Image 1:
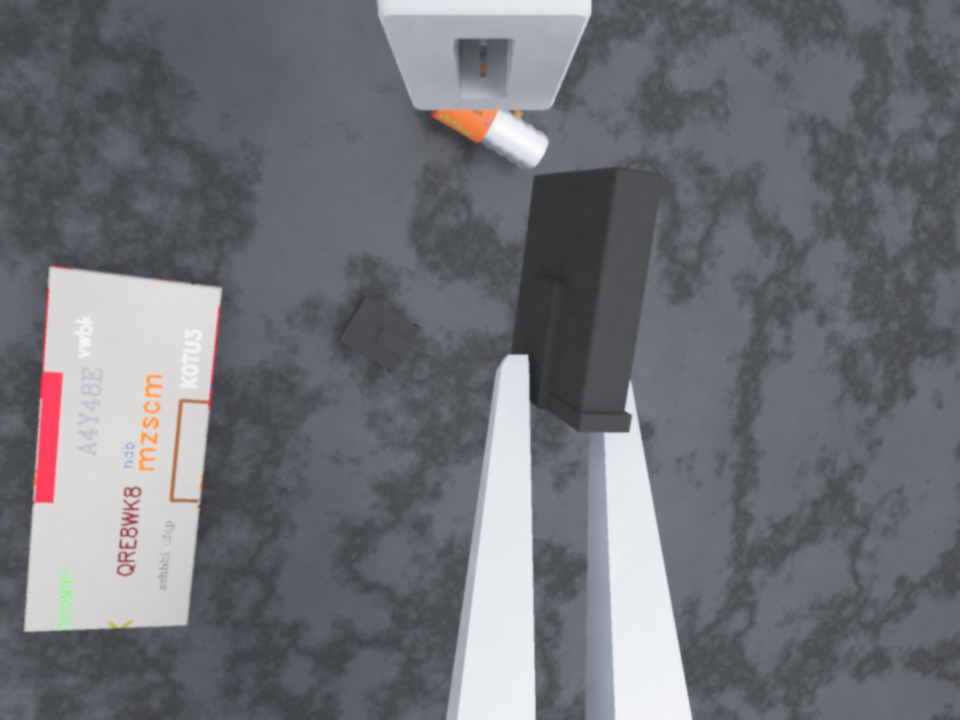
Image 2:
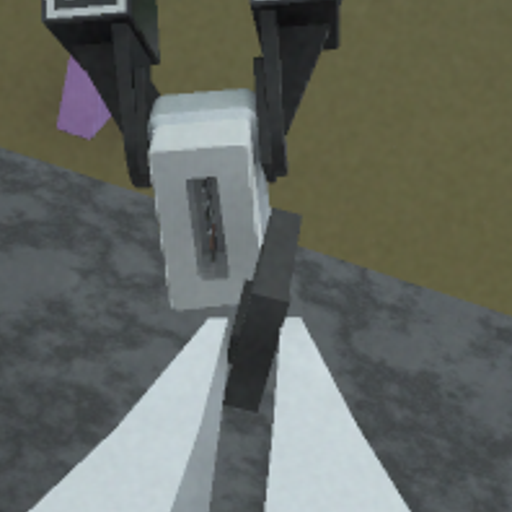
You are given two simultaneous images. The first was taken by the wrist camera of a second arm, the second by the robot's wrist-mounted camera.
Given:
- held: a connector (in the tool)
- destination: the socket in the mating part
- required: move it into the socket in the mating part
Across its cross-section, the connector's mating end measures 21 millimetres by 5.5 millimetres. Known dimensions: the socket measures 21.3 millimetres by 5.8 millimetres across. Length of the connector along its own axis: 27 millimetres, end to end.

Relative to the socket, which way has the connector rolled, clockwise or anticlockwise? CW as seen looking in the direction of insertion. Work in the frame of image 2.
Clockwise
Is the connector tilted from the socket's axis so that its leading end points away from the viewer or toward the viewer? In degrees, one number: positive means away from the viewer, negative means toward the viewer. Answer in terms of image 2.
-5
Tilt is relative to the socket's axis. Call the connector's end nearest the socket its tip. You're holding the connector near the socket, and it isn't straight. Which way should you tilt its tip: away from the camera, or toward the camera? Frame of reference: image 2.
away
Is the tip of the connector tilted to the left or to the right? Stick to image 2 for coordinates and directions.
The tip is tilted to the right.
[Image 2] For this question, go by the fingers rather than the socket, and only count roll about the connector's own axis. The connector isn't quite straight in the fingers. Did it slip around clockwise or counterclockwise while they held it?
It slipped around clockwise, 15 degrees.
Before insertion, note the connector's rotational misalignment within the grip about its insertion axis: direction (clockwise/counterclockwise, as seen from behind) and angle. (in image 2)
Clockwise, 15°
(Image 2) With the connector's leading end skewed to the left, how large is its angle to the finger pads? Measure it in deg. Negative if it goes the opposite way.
-5
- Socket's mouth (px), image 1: (483, 72)
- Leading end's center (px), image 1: (591, 174)
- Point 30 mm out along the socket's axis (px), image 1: (483, 348)
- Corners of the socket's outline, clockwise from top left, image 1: (452, 38), (515, 38), (506, 98), (459, 98)
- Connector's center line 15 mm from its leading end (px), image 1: (572, 306)
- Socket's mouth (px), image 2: (207, 229)
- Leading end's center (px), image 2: (273, 259)
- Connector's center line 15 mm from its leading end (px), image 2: (263, 310)
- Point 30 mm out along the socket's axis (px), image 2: (197, 318)
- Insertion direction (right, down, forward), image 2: [-0.02, -0.39, 0.92]
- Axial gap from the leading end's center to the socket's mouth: 10 mm
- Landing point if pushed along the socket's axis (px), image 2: (273, 231)
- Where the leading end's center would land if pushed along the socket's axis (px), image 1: (593, 76)
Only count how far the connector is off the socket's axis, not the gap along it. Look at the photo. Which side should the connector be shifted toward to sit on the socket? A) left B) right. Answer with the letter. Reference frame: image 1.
A
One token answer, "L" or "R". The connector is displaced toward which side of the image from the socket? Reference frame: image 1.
R
